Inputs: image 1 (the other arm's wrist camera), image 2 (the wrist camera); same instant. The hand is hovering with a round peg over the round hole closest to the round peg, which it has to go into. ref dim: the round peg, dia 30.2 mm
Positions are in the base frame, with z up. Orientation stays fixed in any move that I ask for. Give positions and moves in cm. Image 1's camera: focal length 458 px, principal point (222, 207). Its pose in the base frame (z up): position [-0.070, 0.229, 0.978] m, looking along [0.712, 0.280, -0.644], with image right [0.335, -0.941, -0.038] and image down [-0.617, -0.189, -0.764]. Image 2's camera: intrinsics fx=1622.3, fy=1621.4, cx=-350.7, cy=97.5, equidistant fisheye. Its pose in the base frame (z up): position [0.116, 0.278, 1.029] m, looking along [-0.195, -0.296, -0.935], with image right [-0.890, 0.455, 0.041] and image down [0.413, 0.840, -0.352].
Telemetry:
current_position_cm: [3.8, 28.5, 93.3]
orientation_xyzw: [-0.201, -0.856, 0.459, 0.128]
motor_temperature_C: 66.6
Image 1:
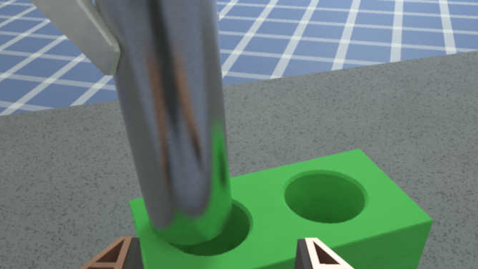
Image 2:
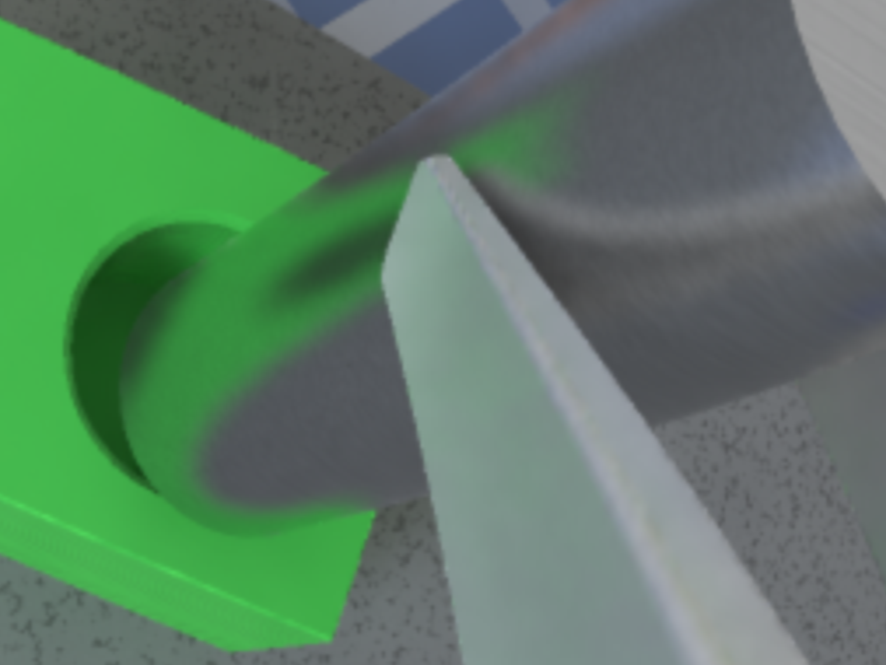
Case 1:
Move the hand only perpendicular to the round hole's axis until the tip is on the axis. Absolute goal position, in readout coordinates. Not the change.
[3.8, 27.9, 93.3]

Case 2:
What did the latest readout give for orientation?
[-0.201, -0.856, 0.459, 0.128]
